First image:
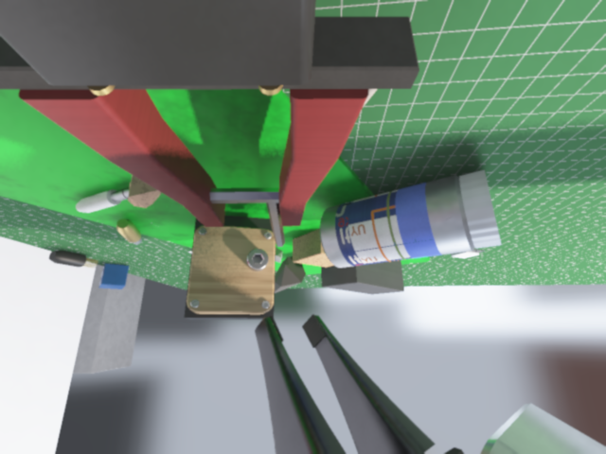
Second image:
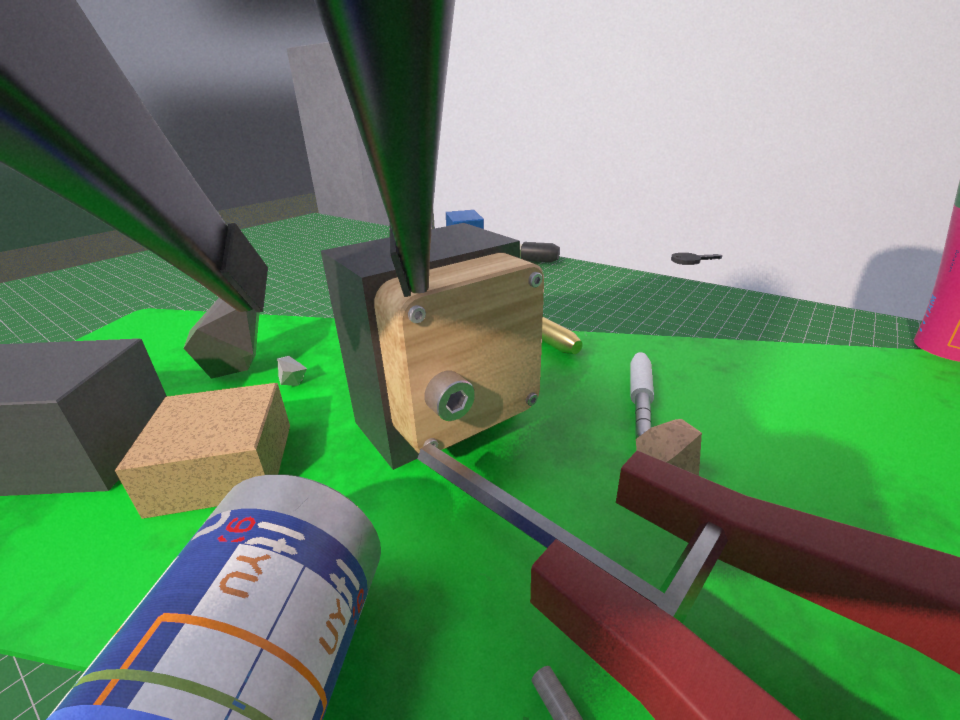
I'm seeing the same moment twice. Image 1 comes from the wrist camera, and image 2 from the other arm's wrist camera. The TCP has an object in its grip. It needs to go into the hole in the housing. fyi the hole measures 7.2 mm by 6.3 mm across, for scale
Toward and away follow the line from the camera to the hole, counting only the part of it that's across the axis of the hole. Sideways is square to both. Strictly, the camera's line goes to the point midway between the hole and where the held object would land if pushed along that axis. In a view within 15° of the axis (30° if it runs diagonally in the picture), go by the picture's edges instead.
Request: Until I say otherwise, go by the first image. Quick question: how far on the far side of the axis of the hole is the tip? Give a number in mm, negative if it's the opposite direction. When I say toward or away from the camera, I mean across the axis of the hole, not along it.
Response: 16
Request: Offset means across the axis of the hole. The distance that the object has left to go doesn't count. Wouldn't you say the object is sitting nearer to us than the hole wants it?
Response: No
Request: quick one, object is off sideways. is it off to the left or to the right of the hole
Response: to the right
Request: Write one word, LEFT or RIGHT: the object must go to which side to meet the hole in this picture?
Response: LEFT
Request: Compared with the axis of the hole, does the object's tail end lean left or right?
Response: left
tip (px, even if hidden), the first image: [280, 242]
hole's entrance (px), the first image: [257, 258]
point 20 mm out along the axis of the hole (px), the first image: [260, 251]
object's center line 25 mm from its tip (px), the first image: [278, 231]
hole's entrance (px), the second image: [457, 401]
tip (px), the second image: [425, 452]
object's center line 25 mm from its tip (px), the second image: [485, 492]
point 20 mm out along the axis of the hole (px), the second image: [495, 433]
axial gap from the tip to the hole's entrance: 3 mm
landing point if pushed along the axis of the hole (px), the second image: [420, 447]
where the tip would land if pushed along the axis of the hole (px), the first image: [279, 244]
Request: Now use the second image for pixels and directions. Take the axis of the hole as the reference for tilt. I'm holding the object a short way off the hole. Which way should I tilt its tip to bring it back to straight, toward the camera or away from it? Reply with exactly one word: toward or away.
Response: away
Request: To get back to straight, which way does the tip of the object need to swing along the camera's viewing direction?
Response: Away from the camera
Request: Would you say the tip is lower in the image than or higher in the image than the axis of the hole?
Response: lower
